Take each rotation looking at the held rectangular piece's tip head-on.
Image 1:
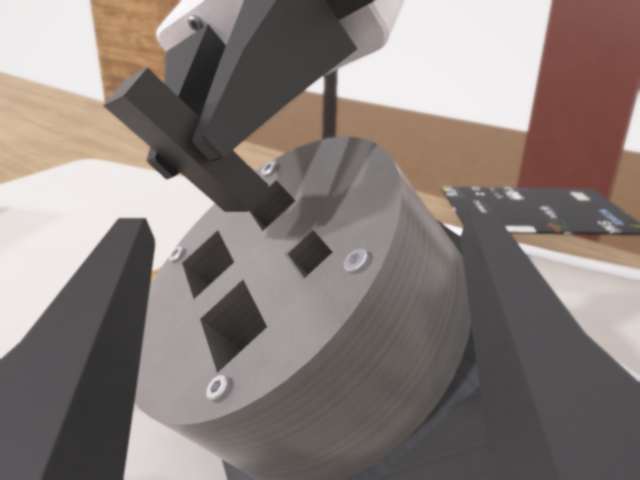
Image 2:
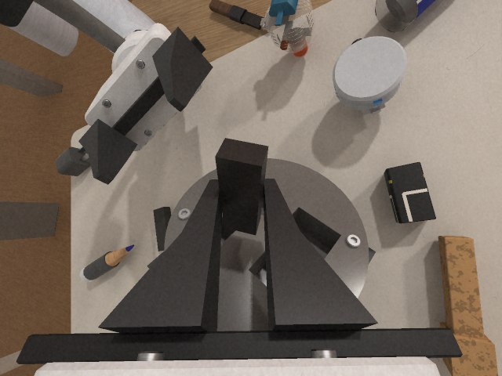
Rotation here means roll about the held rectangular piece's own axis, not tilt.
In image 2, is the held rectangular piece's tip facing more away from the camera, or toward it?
away
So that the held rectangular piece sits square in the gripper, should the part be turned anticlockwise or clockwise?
clockwise
